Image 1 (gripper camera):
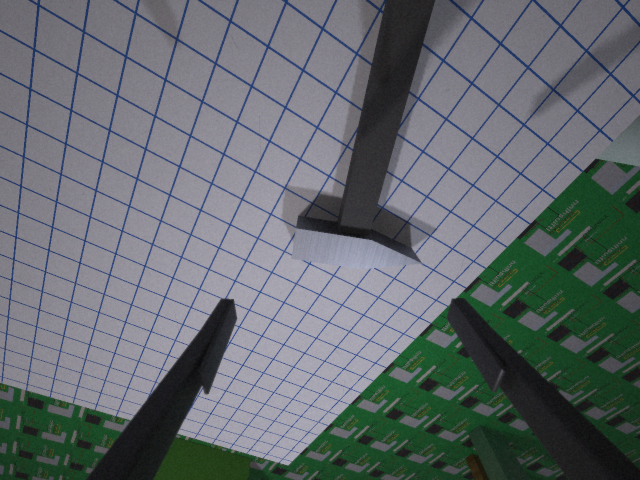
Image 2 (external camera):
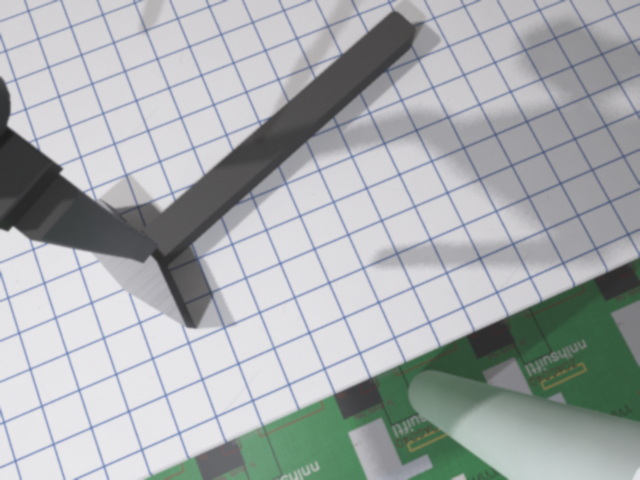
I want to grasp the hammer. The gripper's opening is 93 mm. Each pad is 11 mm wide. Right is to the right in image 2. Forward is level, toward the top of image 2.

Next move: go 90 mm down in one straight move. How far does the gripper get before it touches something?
All the way
